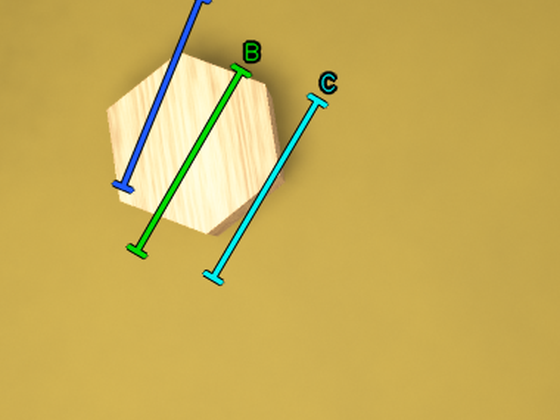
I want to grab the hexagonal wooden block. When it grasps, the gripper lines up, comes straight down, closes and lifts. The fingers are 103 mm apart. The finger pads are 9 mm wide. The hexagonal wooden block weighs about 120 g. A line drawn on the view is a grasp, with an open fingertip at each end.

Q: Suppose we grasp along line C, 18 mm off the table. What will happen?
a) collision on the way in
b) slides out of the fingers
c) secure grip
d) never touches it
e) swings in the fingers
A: b
